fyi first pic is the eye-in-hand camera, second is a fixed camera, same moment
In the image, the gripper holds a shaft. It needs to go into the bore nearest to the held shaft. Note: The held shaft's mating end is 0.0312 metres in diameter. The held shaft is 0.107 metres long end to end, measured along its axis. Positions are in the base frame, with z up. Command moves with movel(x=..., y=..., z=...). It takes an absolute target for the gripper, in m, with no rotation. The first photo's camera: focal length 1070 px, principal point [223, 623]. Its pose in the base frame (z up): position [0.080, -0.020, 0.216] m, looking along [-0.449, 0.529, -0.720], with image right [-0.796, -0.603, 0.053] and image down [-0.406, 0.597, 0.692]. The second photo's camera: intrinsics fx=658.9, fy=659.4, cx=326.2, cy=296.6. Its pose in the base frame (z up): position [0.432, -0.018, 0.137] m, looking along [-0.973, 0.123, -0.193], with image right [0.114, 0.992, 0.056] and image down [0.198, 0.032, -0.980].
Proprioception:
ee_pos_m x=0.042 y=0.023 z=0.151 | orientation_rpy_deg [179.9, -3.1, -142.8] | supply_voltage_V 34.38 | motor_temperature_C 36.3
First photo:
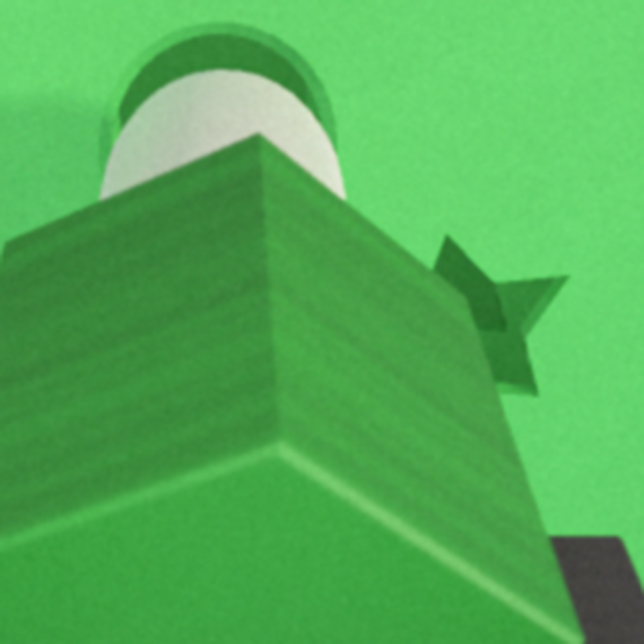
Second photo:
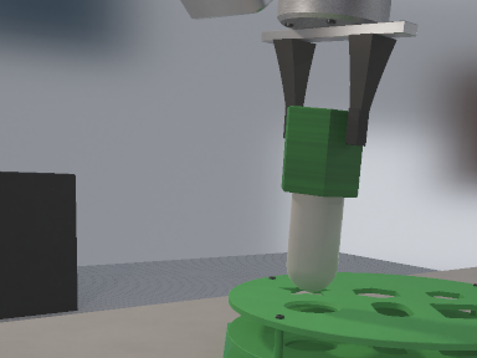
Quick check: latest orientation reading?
[179.9, -3.1, -142.8]
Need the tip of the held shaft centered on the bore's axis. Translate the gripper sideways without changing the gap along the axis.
movel(x=0.040, y=0.025, z=0.151)
